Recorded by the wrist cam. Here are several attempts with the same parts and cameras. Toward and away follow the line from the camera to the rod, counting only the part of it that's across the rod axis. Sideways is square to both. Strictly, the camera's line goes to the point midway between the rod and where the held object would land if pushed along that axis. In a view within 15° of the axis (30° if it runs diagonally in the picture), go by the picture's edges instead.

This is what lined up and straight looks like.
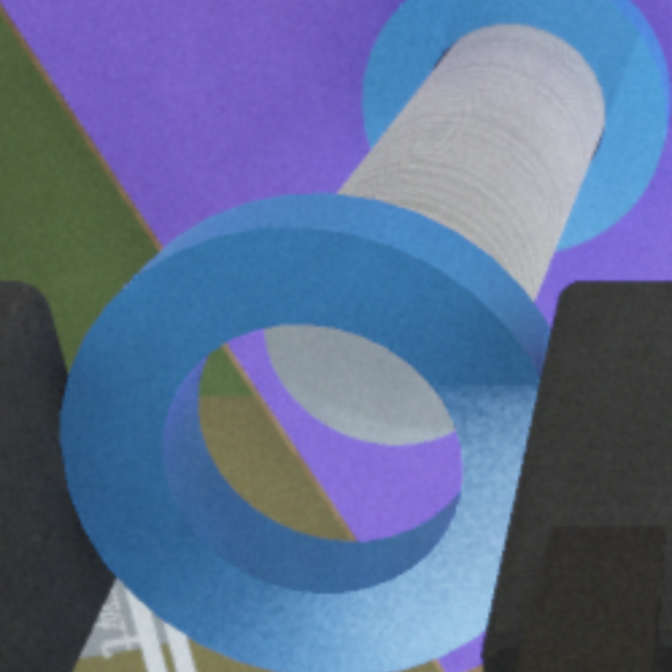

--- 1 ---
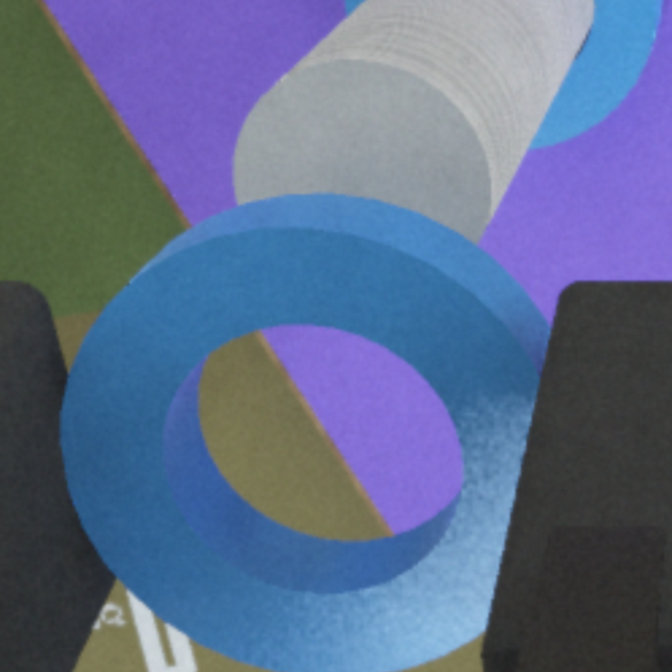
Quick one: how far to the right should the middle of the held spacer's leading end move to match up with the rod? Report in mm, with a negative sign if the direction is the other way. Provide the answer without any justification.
0

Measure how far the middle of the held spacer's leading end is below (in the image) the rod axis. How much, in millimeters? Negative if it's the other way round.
10

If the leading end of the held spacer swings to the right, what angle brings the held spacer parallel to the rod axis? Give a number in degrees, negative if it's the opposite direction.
0

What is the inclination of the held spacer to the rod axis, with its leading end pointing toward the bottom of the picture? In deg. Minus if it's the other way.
0
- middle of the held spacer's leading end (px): (340, 415)
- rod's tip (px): (362, 184)

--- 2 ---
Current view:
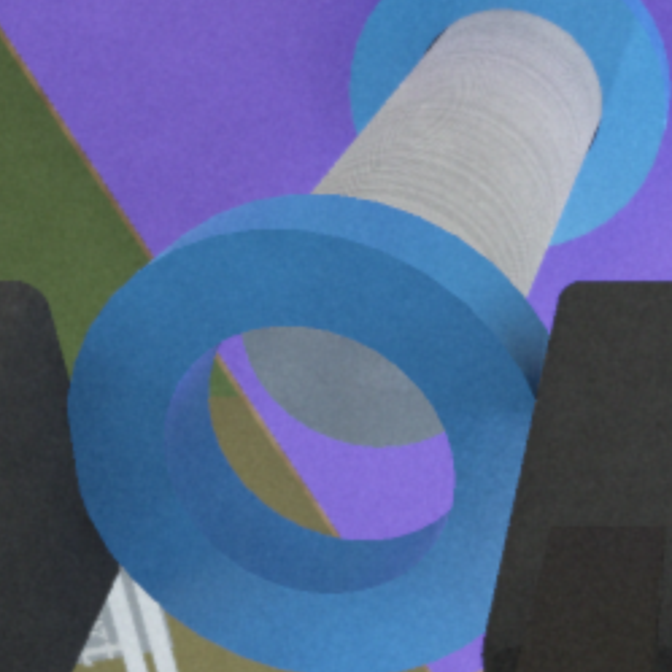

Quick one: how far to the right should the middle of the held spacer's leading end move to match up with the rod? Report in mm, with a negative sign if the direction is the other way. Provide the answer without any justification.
-1

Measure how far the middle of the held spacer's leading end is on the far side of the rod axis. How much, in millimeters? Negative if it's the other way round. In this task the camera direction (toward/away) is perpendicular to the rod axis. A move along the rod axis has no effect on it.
2

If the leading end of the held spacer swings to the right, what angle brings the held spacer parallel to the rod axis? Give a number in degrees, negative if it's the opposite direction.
-5

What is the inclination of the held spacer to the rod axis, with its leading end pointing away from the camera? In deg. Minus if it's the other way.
-4
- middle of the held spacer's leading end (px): (345, 415)
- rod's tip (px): (370, 330)

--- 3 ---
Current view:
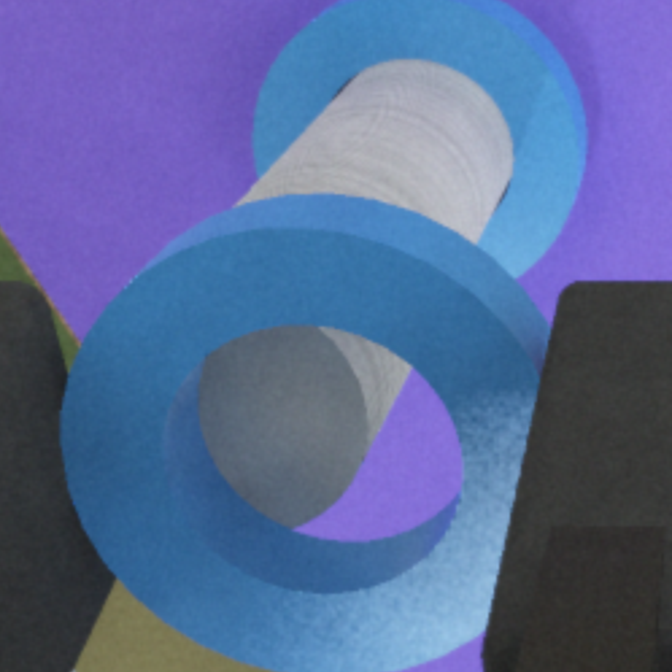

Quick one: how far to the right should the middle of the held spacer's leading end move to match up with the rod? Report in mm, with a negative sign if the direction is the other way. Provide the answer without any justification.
-5

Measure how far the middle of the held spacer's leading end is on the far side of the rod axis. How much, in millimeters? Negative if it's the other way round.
-3

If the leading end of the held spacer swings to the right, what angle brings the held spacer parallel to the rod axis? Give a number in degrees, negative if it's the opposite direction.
0

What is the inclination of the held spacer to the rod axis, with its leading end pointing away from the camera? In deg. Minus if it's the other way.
0
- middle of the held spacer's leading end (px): (340, 415)
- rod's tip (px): (231, 416)
